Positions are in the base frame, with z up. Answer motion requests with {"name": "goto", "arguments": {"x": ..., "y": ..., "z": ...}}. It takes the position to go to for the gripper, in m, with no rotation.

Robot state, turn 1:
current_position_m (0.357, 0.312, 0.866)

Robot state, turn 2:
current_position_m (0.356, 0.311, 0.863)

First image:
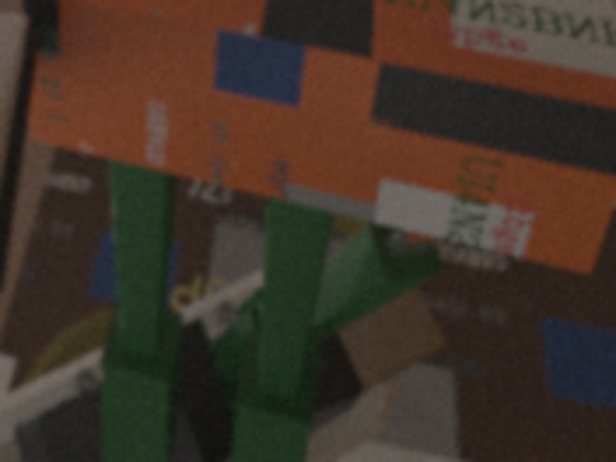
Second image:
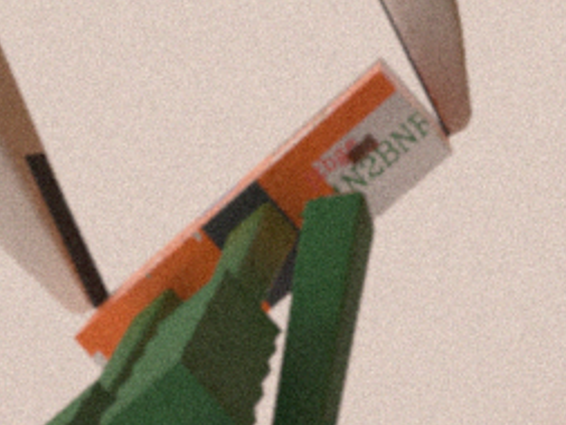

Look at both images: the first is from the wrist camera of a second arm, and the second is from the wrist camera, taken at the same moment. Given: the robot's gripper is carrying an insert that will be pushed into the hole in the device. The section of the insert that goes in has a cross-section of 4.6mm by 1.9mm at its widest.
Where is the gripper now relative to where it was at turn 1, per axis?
(-0.001, -0.001, -0.003)
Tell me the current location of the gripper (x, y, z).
(0.356, 0.311, 0.863)
